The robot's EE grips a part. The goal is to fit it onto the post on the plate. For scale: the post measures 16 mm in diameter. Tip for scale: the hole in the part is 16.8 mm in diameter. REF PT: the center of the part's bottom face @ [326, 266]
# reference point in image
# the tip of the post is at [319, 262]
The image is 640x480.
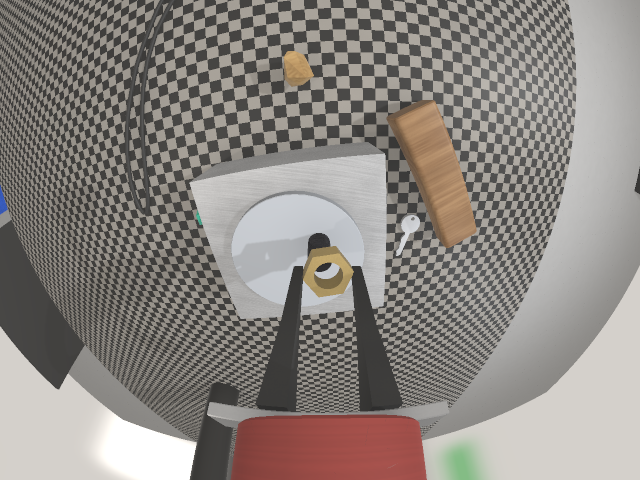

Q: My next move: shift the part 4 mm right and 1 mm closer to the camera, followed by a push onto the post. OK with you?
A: No. That move goes the wrong way. Tilt the part's back end 3.9° left and 12.6° farther from the camera, pivoting on its leading end. Move the part 4 mm left and 1 mm closer to the camera. Then push it straight on.
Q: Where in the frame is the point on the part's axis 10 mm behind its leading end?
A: [327, 273]
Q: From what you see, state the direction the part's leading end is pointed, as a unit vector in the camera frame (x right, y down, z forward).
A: [-0.08, -0.29, 0.95]
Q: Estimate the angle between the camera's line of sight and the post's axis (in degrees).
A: 35.1°
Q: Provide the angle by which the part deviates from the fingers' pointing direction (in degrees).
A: 20.7°
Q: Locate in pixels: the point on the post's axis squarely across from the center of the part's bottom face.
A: [319, 265]
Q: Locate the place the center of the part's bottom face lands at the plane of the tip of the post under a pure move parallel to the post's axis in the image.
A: [326, 263]
